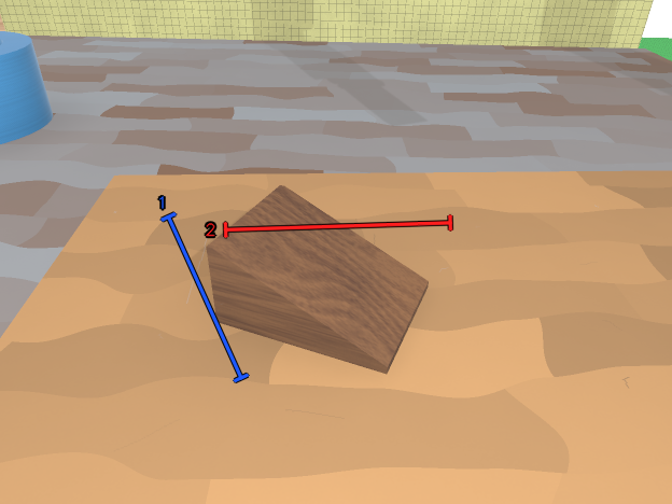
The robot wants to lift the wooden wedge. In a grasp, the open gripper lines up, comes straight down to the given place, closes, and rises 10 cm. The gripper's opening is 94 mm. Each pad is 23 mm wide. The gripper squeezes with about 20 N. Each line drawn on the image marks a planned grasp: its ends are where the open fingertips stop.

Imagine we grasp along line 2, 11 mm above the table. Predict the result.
It slips out as the fingers close.
